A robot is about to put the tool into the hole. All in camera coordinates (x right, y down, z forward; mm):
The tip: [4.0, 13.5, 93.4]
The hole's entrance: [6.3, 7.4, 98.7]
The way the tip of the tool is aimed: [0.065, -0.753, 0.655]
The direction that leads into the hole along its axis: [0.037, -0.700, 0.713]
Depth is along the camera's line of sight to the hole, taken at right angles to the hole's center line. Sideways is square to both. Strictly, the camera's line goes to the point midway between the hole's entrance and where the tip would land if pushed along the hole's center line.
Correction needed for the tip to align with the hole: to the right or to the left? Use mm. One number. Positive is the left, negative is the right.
-1.9

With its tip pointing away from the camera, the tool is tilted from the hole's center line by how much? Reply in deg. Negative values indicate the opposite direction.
-4

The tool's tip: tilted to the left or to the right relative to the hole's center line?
right

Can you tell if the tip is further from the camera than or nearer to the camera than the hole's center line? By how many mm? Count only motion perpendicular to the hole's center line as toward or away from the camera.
further, 0.6 mm
